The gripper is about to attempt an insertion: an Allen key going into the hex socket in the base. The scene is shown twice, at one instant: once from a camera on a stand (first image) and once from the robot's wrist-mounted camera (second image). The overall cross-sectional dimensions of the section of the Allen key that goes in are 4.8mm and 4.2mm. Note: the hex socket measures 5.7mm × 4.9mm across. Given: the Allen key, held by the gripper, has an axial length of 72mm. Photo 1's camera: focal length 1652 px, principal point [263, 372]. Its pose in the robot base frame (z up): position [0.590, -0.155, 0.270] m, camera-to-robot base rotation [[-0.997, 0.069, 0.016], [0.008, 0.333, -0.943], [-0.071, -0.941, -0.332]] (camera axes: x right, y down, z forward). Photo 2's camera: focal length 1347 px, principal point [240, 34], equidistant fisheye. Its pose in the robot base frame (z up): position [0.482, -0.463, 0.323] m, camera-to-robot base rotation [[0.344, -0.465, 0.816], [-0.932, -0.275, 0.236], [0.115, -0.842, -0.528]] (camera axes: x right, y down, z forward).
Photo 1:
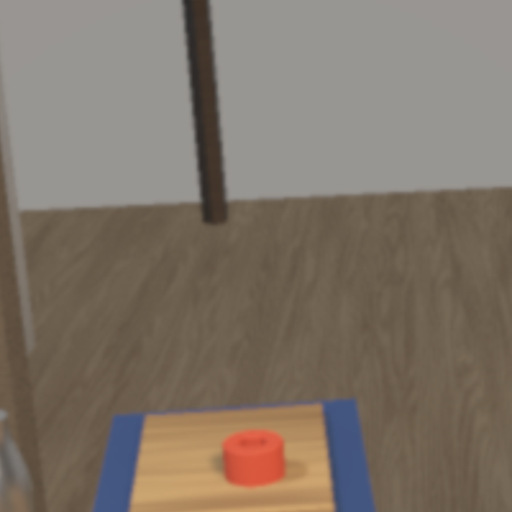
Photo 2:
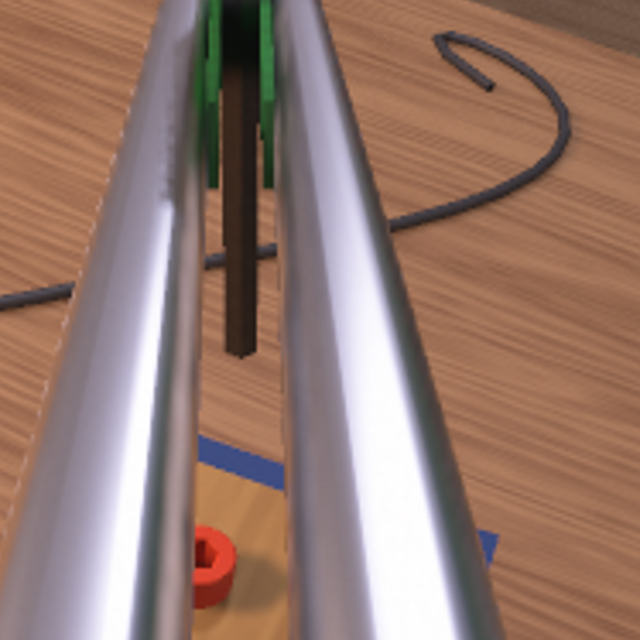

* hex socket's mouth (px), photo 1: [252, 440]
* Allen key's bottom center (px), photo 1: [215, 221]
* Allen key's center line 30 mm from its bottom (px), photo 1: [200, 51]
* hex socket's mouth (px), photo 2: [199, 553]
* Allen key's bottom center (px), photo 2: [240, 348]
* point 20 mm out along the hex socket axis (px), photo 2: [213, 469]
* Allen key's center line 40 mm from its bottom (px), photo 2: [240, 82]
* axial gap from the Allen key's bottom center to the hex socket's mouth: 41 mm
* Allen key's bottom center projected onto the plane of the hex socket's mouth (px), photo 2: [208, 537]
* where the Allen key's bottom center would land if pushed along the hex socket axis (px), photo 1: [233, 441]
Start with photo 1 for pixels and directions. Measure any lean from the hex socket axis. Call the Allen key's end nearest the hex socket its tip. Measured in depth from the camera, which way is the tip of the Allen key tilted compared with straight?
Away from the camera
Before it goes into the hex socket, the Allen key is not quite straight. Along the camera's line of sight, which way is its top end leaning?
Toward the camera
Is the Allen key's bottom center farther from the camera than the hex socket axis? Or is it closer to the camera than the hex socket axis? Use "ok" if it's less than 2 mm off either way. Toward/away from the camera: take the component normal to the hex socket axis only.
ok
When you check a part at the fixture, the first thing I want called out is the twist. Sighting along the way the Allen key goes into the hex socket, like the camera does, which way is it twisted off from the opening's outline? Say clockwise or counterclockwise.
counterclockwise
